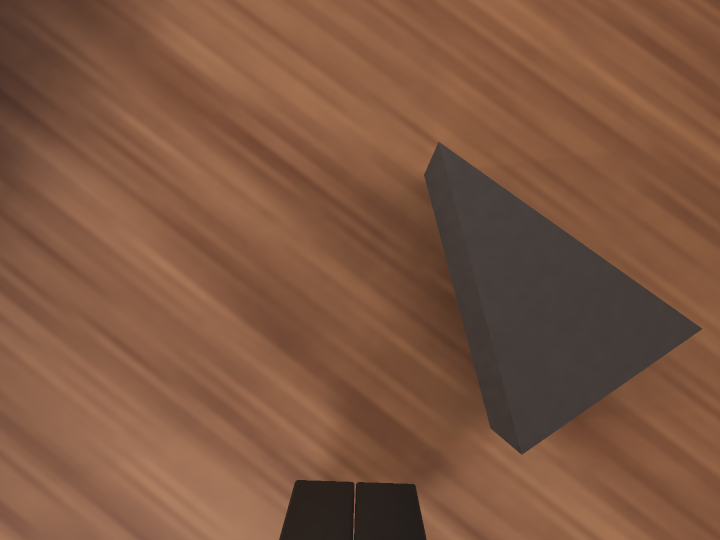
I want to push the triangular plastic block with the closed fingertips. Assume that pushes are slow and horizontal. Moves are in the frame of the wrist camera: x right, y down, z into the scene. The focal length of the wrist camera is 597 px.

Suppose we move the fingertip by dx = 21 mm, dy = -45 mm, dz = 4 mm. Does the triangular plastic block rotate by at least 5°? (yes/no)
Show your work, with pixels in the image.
The push goes from [354, 514] to [472, 247].
In the image, it goes mostly up.
The center of mass is at [533, 307].
The push's line passes left of the center of mass.
Pushing up, left of the center of mass, turns it clockwise.
Answer: yes

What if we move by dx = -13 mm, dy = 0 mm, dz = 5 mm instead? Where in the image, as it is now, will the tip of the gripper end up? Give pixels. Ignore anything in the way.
[278, 503]
